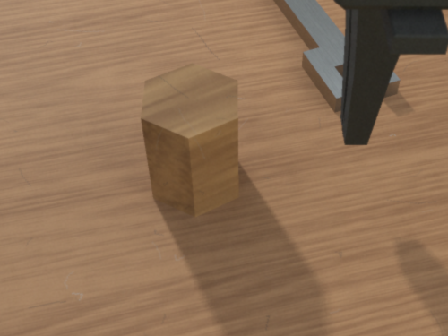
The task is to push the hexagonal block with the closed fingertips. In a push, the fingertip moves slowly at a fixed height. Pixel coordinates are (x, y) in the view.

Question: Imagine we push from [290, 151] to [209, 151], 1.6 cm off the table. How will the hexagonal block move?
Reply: It slides along with almost no turn.
